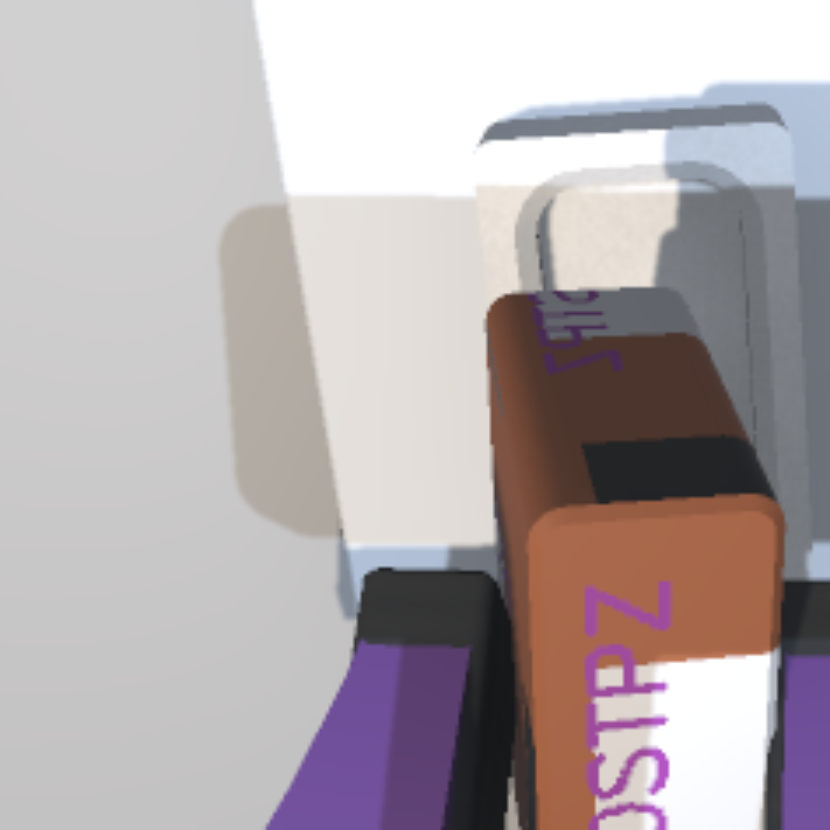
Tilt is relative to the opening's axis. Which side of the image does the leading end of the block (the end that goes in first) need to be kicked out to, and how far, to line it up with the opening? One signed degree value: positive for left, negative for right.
-8.6°
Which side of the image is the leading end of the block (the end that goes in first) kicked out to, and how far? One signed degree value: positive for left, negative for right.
8.6°
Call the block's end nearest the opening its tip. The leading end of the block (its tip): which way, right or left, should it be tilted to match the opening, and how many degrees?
Right, 8.6°
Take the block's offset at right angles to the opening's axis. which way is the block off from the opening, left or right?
left
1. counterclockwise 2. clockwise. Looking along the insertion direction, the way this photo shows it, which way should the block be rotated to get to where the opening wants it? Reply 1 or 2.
1
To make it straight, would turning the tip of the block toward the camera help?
No
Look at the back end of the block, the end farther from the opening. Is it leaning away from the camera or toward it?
Away
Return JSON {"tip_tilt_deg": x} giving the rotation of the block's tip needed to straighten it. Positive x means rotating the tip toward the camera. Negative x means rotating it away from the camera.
{"tip_tilt_deg": -6.6}
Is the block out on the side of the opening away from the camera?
No
